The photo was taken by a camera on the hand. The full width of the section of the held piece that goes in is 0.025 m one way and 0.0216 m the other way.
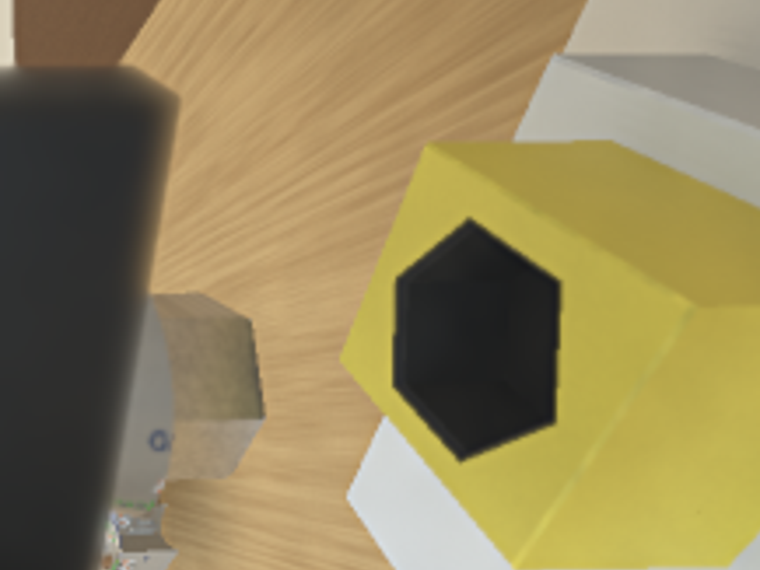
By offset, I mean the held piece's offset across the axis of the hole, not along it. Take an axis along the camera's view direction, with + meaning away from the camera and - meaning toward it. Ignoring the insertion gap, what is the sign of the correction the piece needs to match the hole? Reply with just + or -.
-
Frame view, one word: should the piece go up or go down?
up
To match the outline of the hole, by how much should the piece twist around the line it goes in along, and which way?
Clockwise, 18.4°.
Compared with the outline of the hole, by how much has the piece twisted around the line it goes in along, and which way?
Anticlockwise, 18.4°.
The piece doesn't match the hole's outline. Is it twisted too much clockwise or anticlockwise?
anticlockwise
